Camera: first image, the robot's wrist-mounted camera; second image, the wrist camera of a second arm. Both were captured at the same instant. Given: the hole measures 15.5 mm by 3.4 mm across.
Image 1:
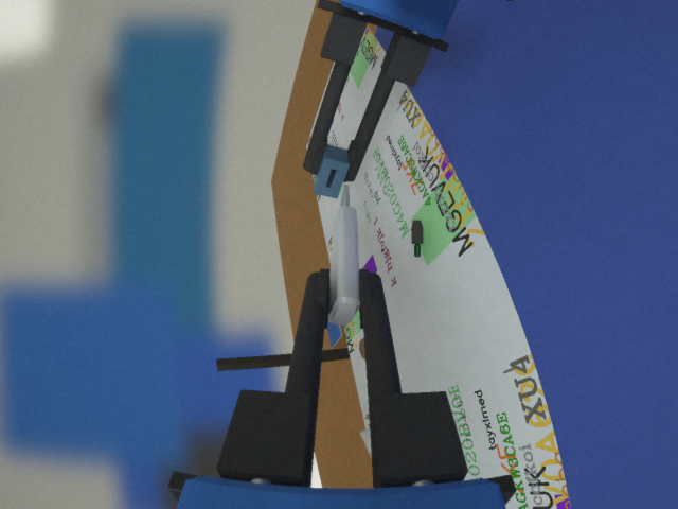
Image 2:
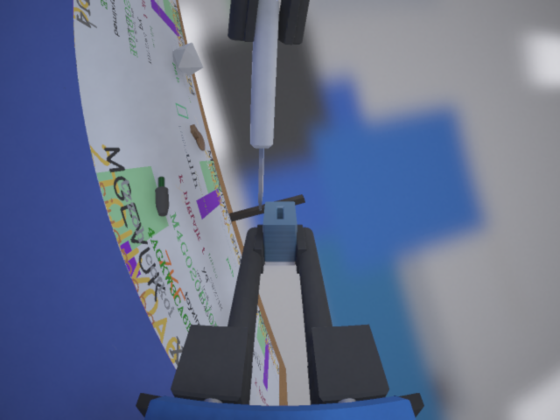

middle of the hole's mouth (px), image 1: (331,179)
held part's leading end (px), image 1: (344,187)
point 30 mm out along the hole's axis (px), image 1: (331,201)
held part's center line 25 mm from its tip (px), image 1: (344,206)
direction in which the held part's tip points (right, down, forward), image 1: [0.02, -0.67, 0.75]
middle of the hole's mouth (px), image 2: (280,212)
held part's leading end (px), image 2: (260,209)
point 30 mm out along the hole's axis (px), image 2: (280,162)
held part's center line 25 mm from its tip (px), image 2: (261,169)
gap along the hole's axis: 0.2 mm
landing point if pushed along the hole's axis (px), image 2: (260,209)
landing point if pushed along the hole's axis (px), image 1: (344,187)
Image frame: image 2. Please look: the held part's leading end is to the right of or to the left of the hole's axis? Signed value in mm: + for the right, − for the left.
-11.4
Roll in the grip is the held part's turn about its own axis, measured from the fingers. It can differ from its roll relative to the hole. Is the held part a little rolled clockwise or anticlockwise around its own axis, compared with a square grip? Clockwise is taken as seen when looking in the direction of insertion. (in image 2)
clockwise
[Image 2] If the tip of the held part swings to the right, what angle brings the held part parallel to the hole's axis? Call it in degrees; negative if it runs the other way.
3
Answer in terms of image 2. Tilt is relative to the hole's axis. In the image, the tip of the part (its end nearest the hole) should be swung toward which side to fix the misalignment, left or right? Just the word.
right
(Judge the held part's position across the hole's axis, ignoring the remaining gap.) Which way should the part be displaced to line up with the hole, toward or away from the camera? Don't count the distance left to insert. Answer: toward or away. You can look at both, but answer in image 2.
toward
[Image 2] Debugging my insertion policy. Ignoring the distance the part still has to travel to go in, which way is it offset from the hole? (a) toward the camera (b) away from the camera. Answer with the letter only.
b
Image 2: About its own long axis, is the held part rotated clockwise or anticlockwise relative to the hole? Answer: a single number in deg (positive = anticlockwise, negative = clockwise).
1
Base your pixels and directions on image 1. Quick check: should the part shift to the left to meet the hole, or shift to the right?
It should shift to the left.
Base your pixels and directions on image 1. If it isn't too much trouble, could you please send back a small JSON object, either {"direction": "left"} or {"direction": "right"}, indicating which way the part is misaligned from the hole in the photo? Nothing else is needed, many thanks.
{"direction": "right"}
